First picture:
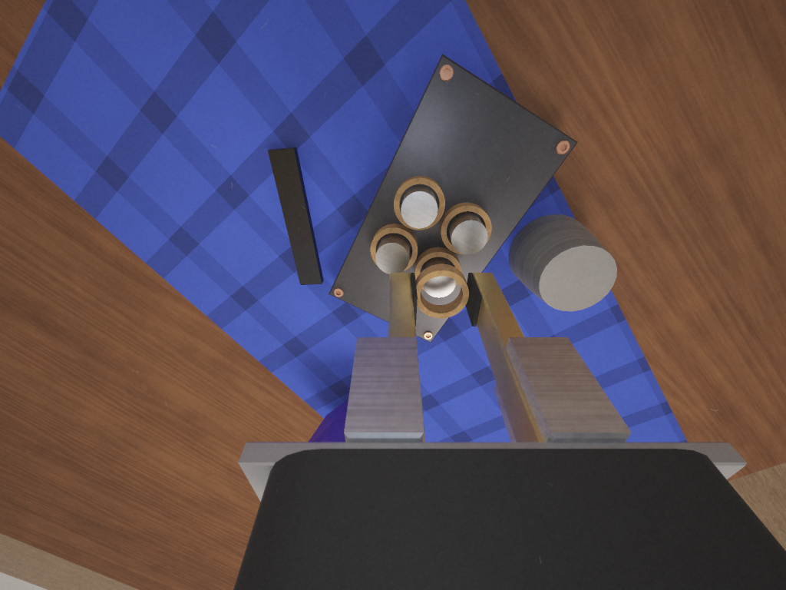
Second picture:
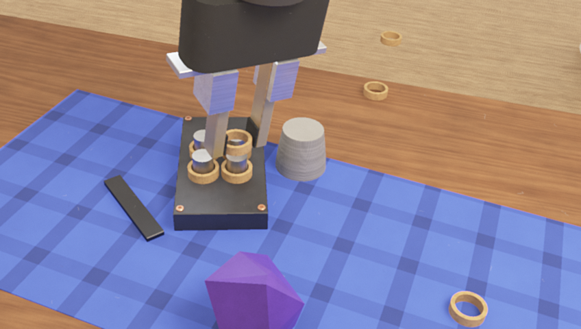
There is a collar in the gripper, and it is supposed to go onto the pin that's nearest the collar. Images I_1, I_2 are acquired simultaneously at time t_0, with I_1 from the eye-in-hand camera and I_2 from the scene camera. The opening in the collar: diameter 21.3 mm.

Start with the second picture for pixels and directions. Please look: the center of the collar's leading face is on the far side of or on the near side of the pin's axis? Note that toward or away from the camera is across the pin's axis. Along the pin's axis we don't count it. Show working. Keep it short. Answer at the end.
The second picture: leading end at [236, 146], pin at [236, 155]
The first picture: leading end at [440, 287], pin at [439, 283]
Let g be the gap along the axis, d the offset away from the second picture's camera, and s the offset to the right in the second picture
s ≈ -0.7 mm
In the second picture it looks 7.5 mm out along the axis: 0.79 g + 0.61 d = 7.5
In the first picture it looks 2.5 mm out along the axis: 0.44 g - 0.7 d + 0.56 s = 2.5
Solving: g = 8.5 mm, d = 1.2 mm
So: far side

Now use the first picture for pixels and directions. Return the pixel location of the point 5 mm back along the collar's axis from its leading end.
[440, 292]

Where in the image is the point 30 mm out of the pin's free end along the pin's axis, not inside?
[442, 310]

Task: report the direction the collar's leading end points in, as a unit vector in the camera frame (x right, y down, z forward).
[0.08, -0.47, 0.88]

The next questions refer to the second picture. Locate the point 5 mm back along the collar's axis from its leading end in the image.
[236, 141]

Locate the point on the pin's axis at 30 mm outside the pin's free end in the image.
[236, 126]

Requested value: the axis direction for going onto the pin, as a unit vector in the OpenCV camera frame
[-0.05, 0.78, 0.62]

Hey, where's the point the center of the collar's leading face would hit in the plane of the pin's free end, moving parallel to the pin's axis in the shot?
[236, 154]

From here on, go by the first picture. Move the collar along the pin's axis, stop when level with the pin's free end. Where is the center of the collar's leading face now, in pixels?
[439, 280]
